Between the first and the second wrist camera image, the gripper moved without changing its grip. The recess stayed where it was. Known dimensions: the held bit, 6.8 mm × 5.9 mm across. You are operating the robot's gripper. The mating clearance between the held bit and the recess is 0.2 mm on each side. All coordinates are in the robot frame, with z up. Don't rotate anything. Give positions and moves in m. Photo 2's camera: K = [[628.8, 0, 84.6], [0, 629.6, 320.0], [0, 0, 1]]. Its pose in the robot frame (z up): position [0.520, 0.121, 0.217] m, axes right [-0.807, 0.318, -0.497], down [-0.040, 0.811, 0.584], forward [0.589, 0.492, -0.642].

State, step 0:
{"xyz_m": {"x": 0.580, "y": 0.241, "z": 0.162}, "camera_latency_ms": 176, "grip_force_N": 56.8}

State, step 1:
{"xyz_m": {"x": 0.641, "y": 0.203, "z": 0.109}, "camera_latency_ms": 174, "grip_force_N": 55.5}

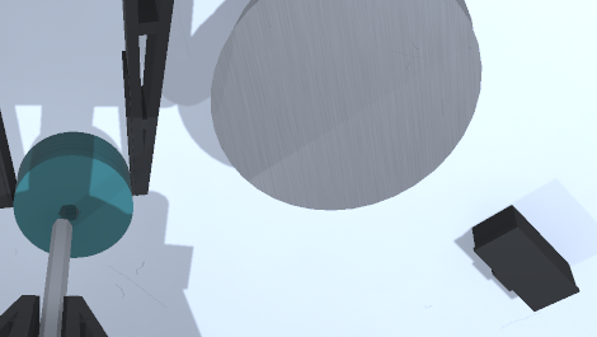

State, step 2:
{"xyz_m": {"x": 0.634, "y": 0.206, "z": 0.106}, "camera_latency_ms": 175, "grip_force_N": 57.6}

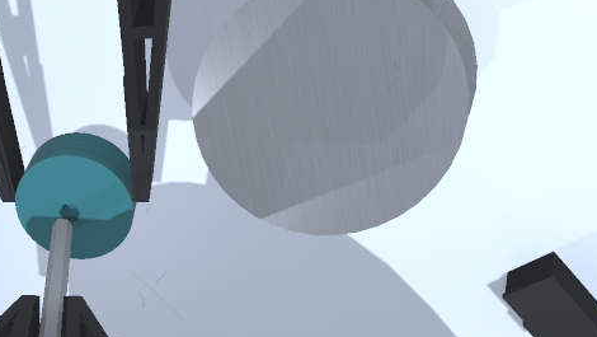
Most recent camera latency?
175 ms
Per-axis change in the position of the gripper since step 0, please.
{"x": 0.054, "y": -0.035, "z": -0.056}
